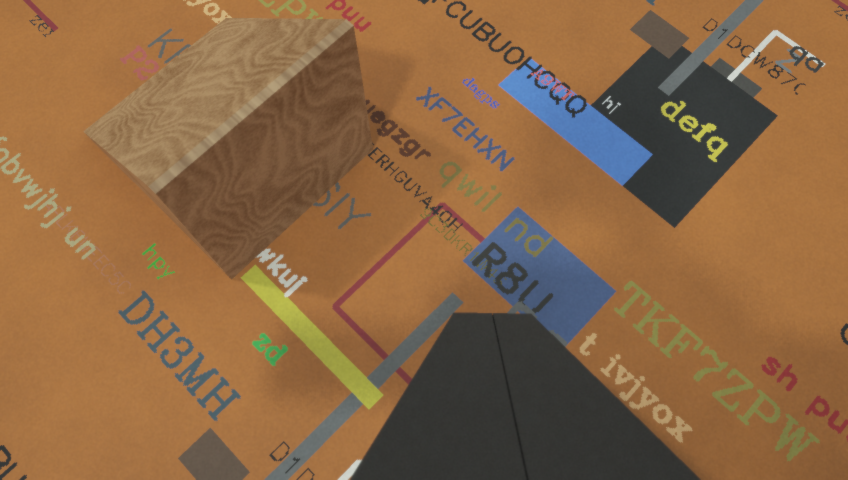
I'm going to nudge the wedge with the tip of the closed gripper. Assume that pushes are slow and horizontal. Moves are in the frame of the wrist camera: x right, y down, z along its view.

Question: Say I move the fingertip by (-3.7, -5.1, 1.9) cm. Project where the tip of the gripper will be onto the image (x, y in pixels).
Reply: (290, 48)

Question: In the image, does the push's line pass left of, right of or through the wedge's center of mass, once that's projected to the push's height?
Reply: Right of it

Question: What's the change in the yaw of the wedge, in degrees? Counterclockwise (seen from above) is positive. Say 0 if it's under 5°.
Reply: 18

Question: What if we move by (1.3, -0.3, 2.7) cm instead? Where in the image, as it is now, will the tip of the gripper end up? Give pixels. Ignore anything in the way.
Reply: (540, 293)
